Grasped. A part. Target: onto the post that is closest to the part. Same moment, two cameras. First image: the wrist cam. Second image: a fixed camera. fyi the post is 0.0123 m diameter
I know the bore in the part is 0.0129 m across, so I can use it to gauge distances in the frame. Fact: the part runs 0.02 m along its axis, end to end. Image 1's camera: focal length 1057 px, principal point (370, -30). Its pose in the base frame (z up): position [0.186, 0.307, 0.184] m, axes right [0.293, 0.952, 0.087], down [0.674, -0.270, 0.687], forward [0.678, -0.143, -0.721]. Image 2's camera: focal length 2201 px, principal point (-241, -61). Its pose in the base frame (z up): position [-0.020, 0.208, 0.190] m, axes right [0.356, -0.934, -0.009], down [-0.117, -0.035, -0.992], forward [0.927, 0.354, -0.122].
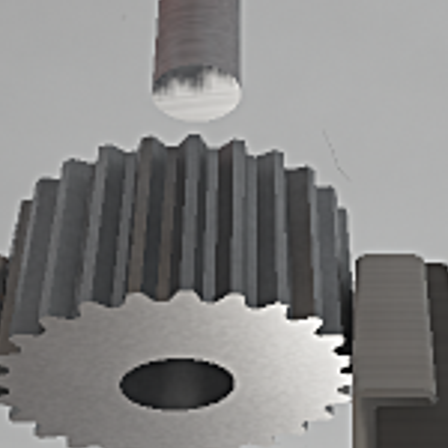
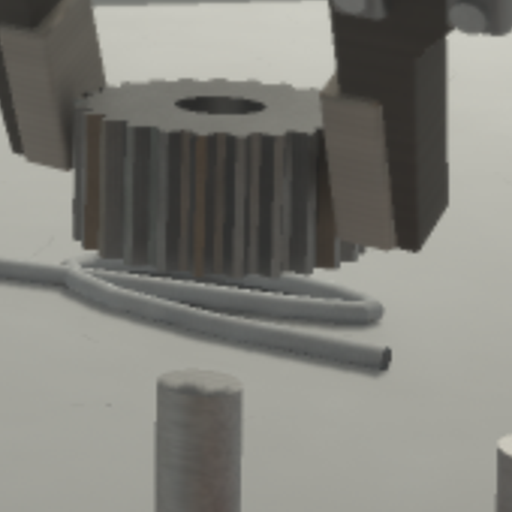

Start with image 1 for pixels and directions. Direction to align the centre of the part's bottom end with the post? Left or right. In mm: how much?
Right, 1 mm
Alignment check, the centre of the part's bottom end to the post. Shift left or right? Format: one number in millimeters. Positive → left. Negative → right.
-1
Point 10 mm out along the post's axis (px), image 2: (200, 315)
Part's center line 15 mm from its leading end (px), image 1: (179, 347)
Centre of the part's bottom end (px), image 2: (217, 238)
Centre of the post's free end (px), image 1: (196, 93)
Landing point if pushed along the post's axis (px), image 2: (215, 379)
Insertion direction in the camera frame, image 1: [-0.09, -0.69, 0.72]
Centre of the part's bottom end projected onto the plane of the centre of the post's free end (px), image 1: (191, 107)
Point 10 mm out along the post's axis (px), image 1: (194, 152)
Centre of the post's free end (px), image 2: (199, 382)
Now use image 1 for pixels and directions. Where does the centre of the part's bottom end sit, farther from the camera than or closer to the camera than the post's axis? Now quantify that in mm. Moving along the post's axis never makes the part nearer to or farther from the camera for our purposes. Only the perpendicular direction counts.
Farther, 3 mm
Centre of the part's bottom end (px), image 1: (185, 235)
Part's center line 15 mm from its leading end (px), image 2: (219, 136)
